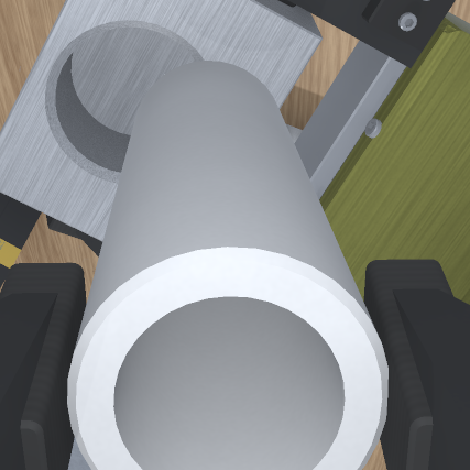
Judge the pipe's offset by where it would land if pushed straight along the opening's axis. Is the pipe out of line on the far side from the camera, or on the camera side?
On the far side from the camera, 1 mm.
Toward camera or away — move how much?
1 mm toward the camera.
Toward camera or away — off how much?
1 mm away from the camera.
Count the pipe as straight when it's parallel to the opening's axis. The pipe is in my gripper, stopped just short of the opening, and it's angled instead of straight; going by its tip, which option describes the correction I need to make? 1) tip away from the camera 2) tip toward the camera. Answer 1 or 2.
2
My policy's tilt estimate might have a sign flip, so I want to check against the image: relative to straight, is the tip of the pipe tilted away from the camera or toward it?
The tip is tilted away from the camera.
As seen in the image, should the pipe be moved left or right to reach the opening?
Left
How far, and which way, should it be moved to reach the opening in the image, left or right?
18 mm left
